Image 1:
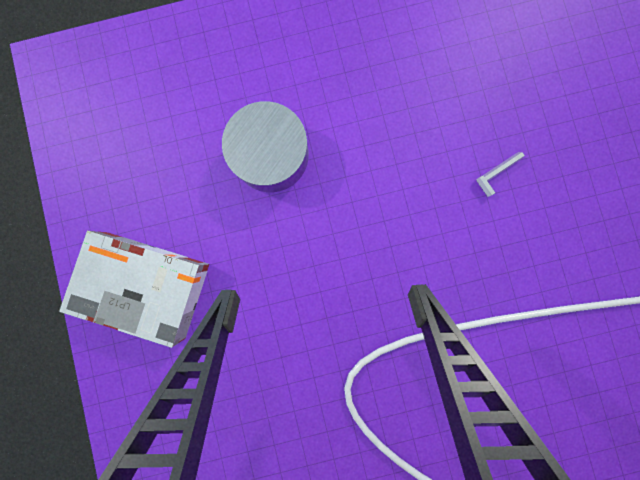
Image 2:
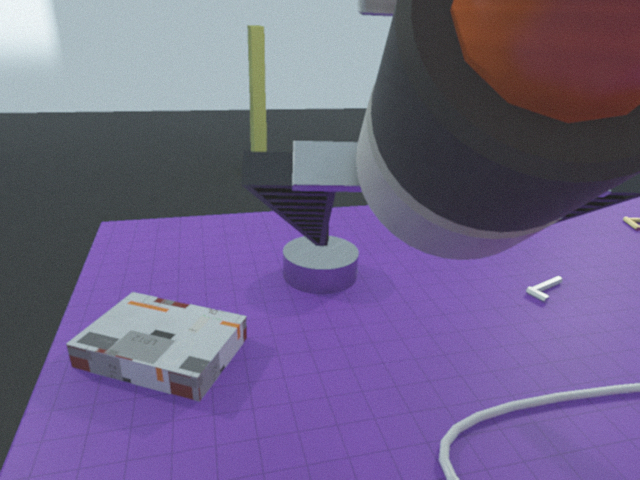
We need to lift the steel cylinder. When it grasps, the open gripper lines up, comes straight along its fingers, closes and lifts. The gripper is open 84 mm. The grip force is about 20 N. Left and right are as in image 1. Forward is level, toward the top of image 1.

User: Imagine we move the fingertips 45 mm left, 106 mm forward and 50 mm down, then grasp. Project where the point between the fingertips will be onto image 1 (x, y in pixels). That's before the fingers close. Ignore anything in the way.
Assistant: (260, 131)

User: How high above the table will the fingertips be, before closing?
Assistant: 33 mm

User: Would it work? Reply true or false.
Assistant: false

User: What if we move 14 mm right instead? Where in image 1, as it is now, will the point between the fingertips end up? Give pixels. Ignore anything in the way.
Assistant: (351, 291)

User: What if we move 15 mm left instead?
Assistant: (294, 291)
